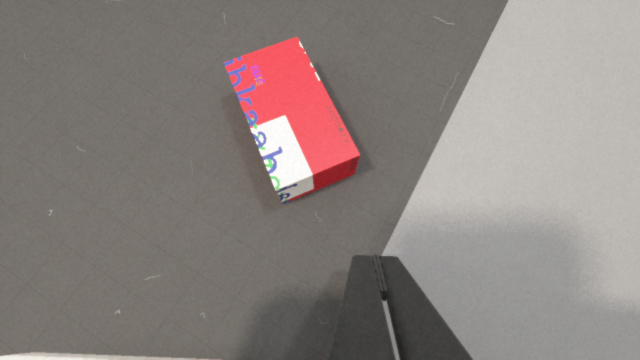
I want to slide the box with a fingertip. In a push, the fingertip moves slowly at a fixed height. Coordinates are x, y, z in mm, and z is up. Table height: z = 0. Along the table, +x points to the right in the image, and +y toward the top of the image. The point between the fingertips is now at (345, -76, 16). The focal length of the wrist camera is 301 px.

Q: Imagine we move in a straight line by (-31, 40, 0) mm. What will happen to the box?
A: It slides, and turns clockwise by about 15° (seen from above).

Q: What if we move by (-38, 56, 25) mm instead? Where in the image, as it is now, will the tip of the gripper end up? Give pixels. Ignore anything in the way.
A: (261, 77)
